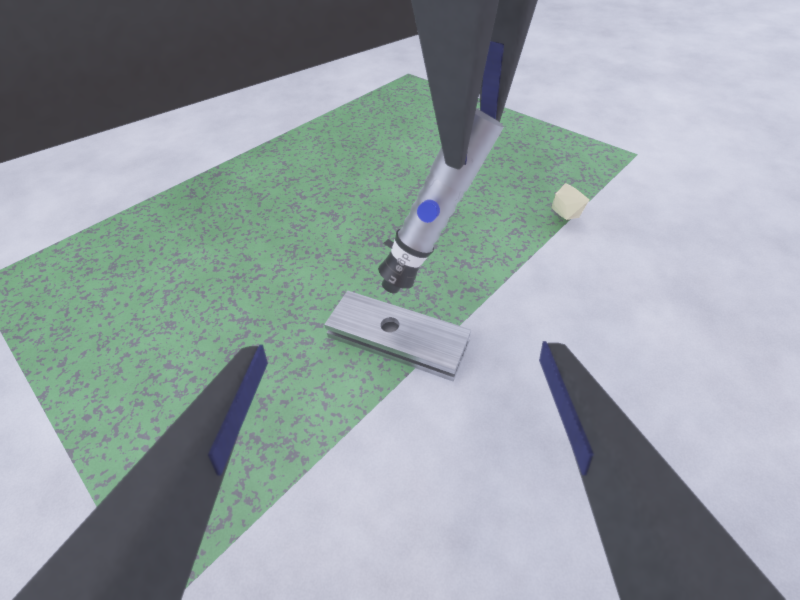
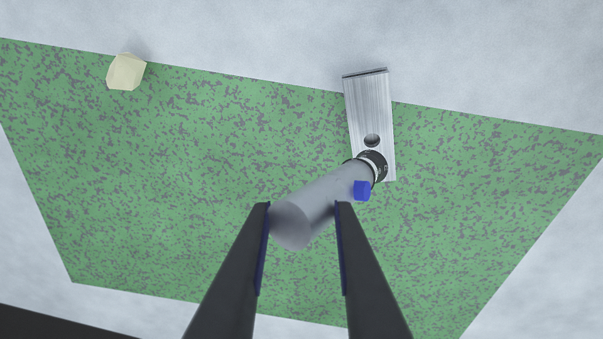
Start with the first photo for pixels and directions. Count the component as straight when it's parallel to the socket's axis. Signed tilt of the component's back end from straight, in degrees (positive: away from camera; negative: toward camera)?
+12.2°
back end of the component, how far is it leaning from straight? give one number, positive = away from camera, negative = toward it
+12.2°
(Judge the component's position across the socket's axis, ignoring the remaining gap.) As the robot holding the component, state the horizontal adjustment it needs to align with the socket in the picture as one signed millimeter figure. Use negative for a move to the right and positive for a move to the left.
+1.5 mm
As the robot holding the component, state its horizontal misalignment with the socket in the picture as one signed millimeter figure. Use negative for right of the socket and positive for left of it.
-1.5 mm
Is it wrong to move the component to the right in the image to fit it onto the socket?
Yes
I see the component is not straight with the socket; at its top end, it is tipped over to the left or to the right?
It is tipped to the right.
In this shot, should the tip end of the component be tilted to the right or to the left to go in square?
It should be tilted to the right.
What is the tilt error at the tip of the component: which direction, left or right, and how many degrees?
Left, 27.7°
